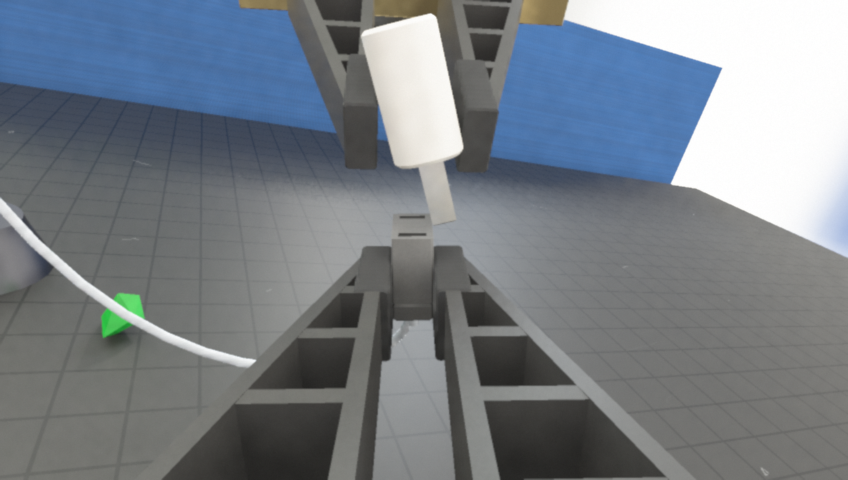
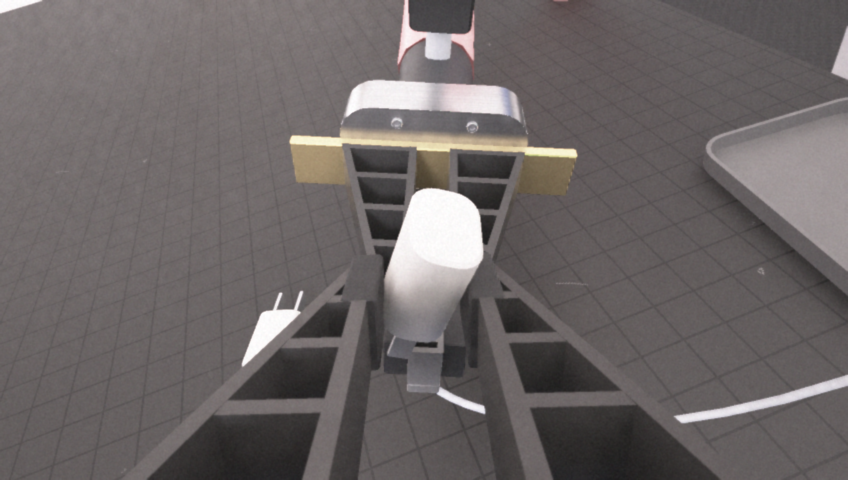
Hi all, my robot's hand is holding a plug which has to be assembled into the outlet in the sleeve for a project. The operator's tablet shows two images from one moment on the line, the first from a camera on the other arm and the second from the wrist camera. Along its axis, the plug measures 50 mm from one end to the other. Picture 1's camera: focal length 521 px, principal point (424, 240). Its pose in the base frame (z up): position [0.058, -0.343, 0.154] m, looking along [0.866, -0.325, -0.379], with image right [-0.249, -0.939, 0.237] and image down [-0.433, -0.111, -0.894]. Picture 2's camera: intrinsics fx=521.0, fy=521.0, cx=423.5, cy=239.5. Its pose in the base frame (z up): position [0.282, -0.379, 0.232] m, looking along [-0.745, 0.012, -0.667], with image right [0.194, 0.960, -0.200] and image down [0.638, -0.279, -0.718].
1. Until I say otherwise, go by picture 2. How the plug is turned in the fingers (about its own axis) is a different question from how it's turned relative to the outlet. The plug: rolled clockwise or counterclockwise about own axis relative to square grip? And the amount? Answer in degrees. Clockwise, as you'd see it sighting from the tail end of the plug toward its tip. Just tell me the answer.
2 deg clockwise

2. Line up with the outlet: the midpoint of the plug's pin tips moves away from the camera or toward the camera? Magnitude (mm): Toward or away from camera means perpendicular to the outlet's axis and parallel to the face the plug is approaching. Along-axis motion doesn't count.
4.9 mm away

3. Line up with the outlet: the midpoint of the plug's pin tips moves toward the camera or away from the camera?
Away

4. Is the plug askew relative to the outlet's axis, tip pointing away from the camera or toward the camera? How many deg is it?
1 deg away

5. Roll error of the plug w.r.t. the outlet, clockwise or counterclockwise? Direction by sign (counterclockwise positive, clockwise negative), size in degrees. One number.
+2

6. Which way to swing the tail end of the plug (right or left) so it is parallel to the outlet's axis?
Left

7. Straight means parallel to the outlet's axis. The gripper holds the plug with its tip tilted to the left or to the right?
The tip is tilted to the left.

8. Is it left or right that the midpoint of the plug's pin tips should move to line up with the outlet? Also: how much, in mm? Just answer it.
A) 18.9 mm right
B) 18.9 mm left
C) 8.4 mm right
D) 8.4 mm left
C

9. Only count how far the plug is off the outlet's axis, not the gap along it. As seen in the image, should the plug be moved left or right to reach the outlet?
Right
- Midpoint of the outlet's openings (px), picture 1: (412, 225)
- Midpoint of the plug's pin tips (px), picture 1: (442, 215)
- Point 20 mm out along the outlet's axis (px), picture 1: (411, 150)
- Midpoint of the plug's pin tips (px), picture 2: (398, 337)
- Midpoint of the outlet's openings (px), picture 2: (426, 327)
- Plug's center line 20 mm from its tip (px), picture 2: (415, 298)
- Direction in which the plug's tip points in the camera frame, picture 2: [-0.27, 0.67, 0.69]
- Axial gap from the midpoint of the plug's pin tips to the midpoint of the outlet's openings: 1.0 mm
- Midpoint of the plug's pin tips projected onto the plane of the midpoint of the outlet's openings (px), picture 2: (398, 339)
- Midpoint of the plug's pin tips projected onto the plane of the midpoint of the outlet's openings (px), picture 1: (442, 218)

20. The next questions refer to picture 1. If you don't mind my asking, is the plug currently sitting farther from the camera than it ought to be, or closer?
farther

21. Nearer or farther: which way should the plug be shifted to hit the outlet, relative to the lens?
Nearer
